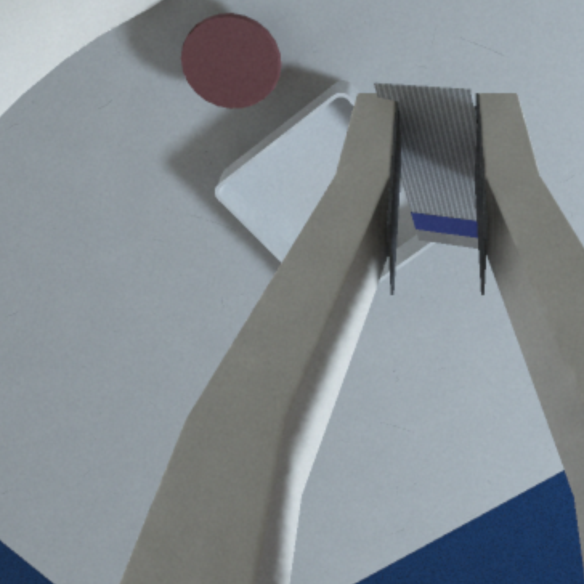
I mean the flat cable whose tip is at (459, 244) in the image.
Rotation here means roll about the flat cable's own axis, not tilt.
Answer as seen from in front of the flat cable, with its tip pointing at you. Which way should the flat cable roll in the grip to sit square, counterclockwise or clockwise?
Clockwise

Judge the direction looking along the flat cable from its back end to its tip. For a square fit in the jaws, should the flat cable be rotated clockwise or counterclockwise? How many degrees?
Counterclockwise, 19°

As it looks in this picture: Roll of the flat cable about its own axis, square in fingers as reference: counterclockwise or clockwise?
Clockwise

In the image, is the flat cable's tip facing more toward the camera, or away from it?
Away
